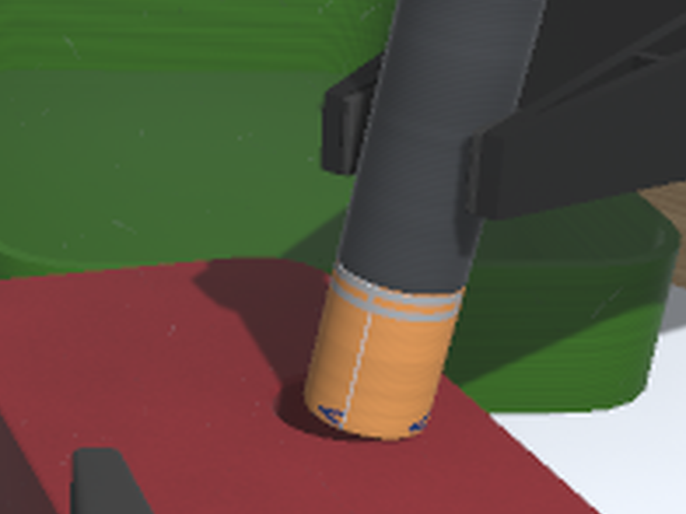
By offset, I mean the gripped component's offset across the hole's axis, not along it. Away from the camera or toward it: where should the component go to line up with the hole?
Away from it
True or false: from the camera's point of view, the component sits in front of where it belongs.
True
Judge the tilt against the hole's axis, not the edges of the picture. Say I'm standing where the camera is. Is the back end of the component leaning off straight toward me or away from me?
Away
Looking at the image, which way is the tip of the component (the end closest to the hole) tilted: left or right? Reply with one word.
left
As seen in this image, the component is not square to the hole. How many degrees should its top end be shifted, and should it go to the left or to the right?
6 degrees, to the left
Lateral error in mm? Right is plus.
2.7 mm
